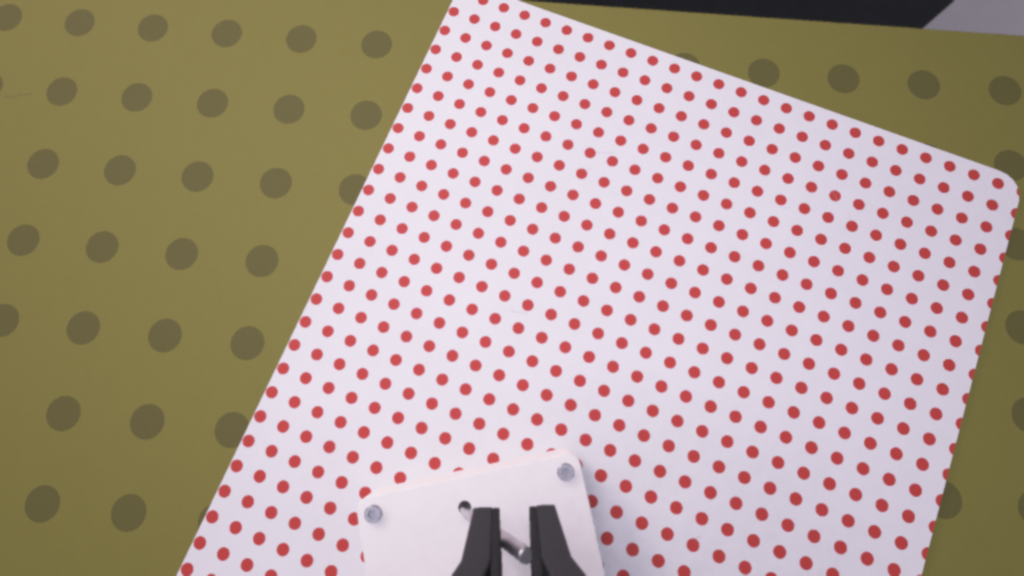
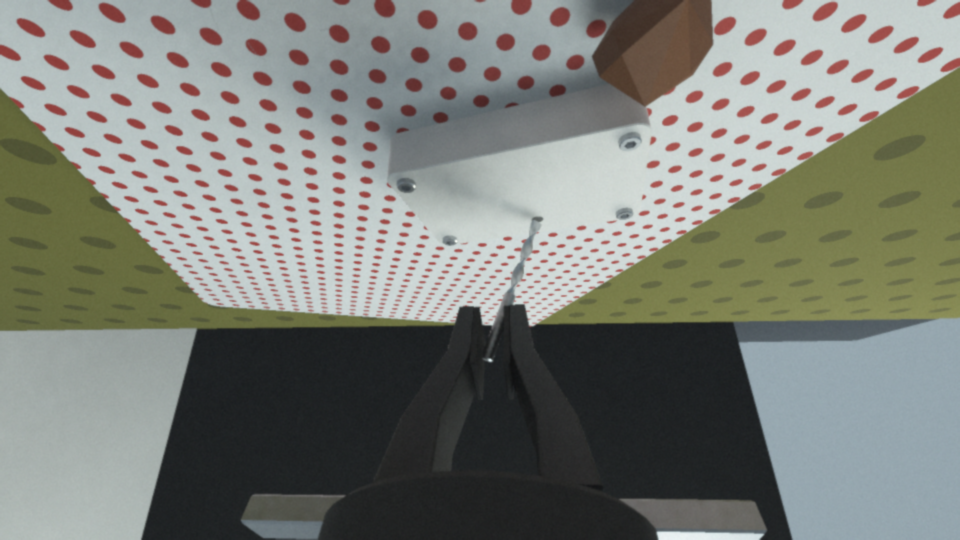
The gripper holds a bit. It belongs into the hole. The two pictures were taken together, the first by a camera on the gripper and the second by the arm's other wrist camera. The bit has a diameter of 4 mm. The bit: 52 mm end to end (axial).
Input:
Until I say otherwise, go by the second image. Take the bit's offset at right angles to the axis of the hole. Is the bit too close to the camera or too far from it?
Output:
Too close
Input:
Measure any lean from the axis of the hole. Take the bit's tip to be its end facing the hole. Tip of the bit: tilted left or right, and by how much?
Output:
Right by 22°
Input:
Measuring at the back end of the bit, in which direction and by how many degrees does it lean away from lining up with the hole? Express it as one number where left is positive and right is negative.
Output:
+22°
